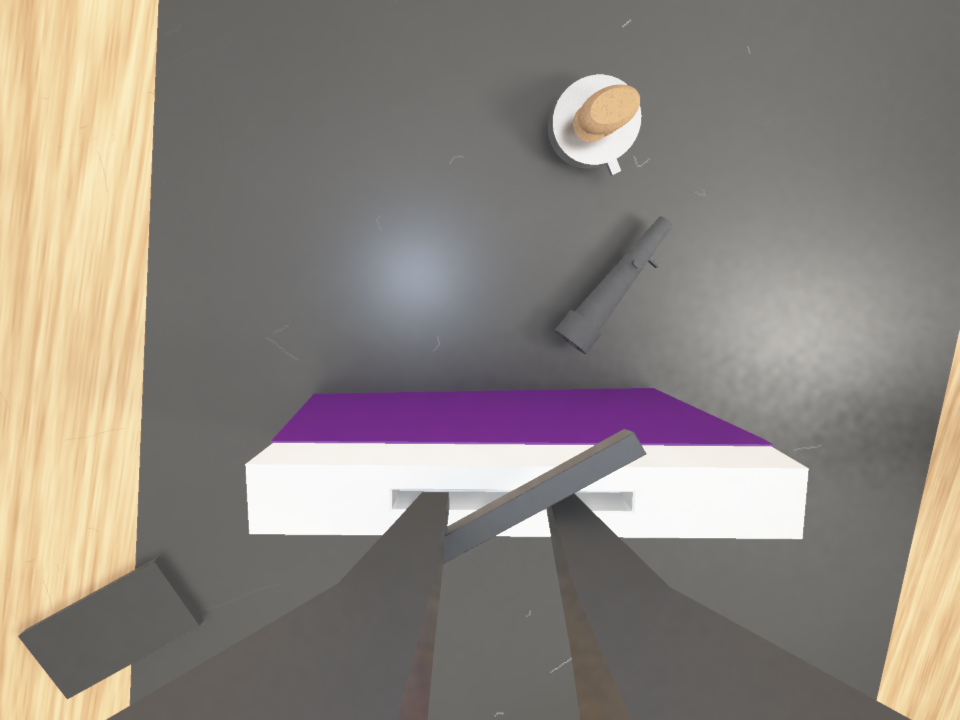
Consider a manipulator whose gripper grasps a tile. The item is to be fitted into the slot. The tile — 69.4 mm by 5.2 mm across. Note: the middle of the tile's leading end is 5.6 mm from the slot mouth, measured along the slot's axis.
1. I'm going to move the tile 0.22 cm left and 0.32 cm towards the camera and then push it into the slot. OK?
No. That move goes the wrong way. Tilt the tile's rear end 8.6° right and 15.1° away from the camera, pivoting on its leading end. Roll it 30.8° clockwise, as seen from its rear end. Shift the tile 0.22 cm left and 0.32 cm away from the camera. Then guide it straight in.
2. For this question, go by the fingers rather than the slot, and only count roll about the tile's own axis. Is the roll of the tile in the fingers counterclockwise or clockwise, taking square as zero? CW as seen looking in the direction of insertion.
counterclockwise
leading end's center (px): (519, 497)
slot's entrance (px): (512, 501)
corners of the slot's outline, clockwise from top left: (391, 490), (633, 492), (632, 512), (391, 510)
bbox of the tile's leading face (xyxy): [410, 429, 634, 562]
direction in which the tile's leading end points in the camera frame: [0.19, 0.10, 0.98]
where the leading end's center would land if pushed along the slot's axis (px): (518, 490)
